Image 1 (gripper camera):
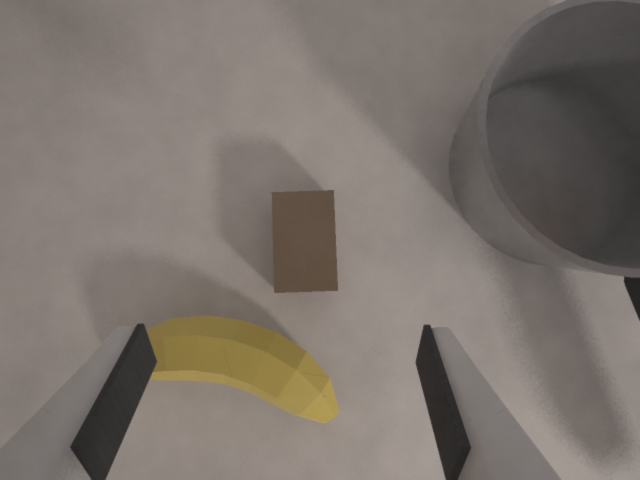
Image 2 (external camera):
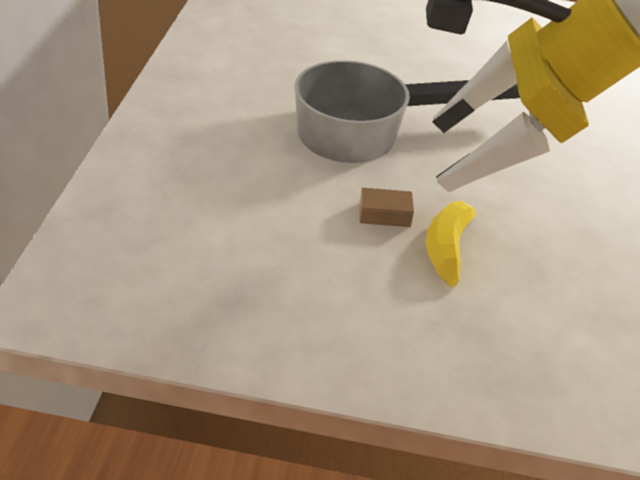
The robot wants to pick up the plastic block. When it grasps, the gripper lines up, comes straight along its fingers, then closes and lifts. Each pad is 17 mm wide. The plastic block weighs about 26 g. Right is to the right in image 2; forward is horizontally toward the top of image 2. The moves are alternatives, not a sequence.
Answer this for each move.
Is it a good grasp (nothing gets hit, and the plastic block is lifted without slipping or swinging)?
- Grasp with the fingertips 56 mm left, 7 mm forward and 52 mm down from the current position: No
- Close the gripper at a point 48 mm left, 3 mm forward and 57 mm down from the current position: Yes
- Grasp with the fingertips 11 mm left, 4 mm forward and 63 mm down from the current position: No
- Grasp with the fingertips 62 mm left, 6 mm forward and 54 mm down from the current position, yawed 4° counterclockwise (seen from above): No
